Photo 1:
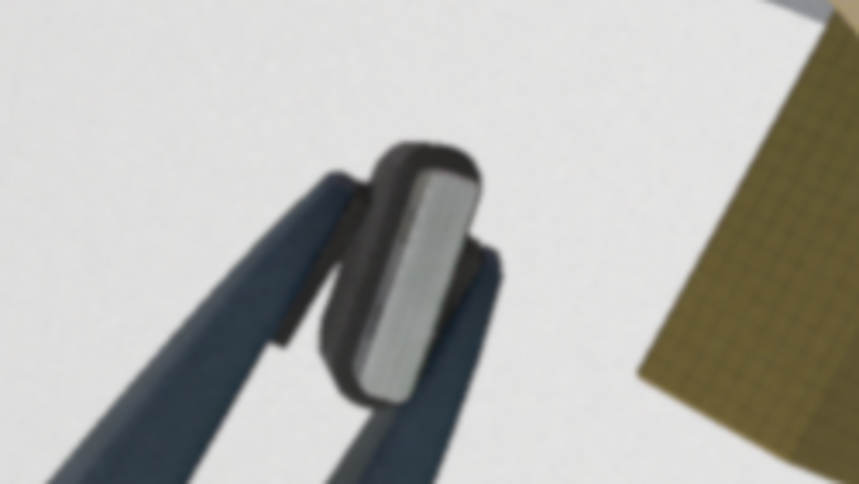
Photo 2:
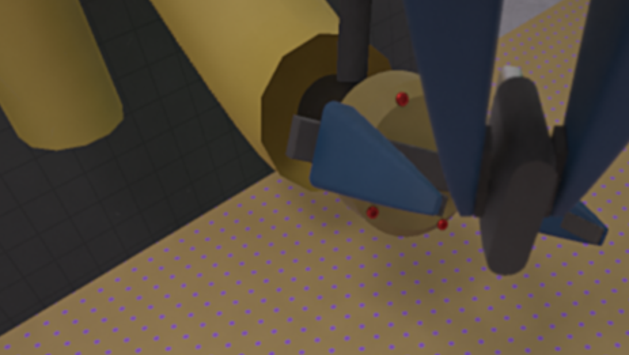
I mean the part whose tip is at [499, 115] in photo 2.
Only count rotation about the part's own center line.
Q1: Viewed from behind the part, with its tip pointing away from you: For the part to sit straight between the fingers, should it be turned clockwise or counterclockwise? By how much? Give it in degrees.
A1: Counterclockwise, 9.0°
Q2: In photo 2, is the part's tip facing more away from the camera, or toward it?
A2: Away
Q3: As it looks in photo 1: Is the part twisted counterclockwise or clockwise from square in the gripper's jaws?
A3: Counterclockwise
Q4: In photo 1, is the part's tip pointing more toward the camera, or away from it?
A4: Toward
